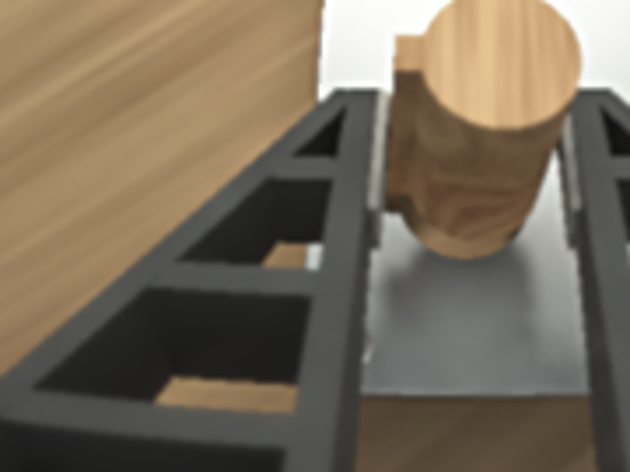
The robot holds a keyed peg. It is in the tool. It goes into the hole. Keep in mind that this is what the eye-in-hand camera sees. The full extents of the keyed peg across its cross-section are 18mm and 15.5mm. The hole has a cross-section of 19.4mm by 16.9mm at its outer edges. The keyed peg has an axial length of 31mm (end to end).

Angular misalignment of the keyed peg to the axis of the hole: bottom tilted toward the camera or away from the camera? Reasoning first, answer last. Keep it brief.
If it were straight, the keyed peg would be seen about 22° from end-on
It's seen about 24° from end-on
Its top leans 24 - 22 = 2° away from the camera, so its bottom points toward the camera
Answer: Toward
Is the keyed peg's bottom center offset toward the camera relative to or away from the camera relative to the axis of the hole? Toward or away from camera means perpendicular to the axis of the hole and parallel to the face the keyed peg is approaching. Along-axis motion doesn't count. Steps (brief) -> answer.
Bottom at (474, 180), hole at (464, 195)
Gap along the axis ≈ 9.0 mm
Pushed straight in, it lands at (471, 206)
Its miss has a component of 11.1 px toward the camera
Scale that way ≈ 7.36 px/mm
Offset = 11.1 / 7.36 = 1.5 mm
Answer: Toward
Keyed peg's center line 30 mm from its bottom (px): (501, 57)
